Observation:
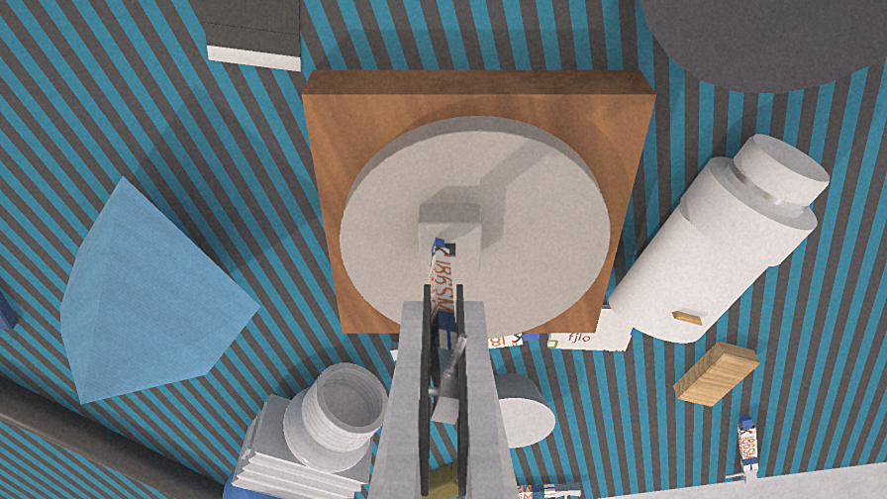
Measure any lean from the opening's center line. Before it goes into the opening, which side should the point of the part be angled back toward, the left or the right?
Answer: It should be angled back toward the right.

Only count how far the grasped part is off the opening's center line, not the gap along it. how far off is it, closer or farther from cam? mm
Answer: closer, 2 mm

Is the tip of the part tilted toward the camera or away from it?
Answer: away

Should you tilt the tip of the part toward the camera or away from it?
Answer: toward

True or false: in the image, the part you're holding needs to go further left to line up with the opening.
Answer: False

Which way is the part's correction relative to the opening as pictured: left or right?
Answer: Right

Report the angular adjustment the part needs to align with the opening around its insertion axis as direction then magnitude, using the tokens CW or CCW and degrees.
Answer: CCW 16.1

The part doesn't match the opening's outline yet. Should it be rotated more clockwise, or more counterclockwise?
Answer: It should be rotated more counterclockwise.

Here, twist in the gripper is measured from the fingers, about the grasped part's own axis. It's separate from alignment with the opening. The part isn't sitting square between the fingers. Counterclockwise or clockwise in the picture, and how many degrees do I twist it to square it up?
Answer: Counterclockwise, 16.0°

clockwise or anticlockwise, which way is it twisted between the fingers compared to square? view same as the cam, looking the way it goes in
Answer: clockwise

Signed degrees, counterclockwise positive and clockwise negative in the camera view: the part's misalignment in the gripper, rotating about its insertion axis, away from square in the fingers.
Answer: -16.0°
